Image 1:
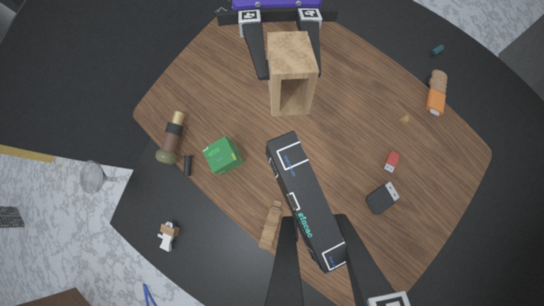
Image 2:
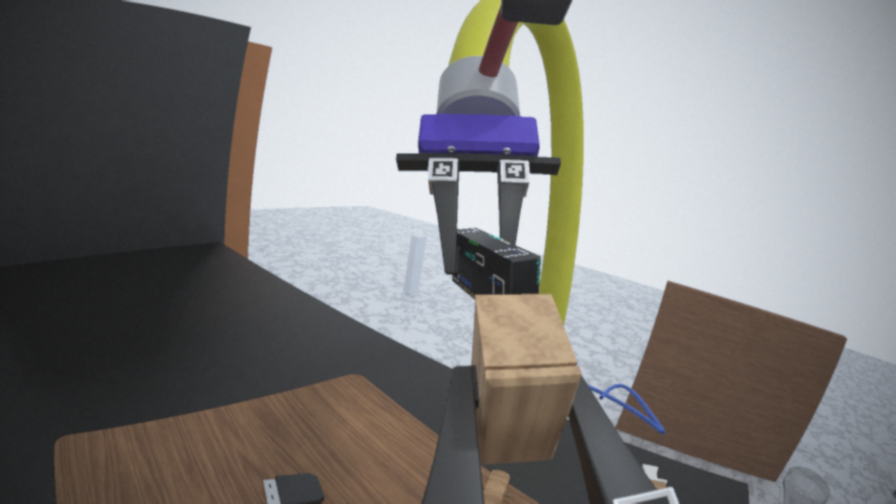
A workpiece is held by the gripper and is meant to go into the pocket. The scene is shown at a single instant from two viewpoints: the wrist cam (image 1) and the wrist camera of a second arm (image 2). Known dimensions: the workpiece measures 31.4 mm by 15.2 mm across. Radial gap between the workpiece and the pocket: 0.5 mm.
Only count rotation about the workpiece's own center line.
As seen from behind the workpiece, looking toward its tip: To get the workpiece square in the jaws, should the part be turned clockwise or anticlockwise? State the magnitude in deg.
Anticlockwise, 2°
